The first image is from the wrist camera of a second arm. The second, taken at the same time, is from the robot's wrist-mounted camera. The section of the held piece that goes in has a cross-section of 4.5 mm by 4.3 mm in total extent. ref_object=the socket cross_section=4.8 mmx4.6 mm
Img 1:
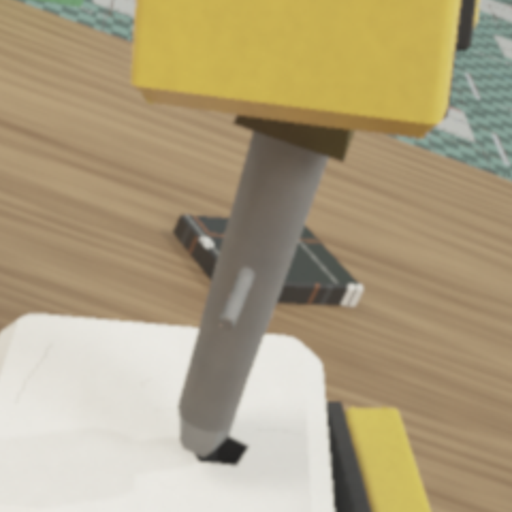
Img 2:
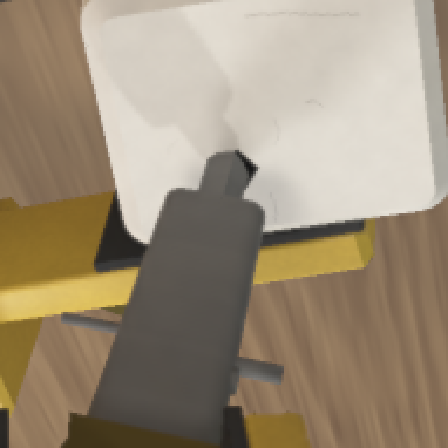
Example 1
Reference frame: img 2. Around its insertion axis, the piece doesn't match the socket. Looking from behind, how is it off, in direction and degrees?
Clockwise by 12.1°

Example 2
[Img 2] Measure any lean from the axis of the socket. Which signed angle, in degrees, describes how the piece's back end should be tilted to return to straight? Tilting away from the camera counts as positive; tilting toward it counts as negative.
-10.8°

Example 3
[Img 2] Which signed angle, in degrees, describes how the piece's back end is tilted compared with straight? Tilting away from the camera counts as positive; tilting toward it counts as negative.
+10.8°

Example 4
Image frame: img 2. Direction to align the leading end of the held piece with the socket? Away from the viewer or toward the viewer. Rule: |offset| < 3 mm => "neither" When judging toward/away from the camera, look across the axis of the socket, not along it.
neither

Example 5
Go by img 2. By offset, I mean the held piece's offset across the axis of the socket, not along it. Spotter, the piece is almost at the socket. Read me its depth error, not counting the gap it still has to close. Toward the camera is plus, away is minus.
+1.7 mm

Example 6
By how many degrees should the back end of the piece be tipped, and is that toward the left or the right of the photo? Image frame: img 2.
14.1°, toward the right.
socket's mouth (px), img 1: [218, 448]
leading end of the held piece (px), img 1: [197, 442]
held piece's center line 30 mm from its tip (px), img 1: [286, 165]
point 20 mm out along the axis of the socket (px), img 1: [234, 231]
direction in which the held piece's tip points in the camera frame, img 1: [-0.14, 0.79, 0.59]
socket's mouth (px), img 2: [233, 171]
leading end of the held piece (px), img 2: [228, 160]
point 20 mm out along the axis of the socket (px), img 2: [242, 290]
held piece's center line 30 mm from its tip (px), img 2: [164, 392]
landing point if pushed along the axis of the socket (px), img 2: [228, 157]
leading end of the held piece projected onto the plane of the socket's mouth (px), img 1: [197, 448]
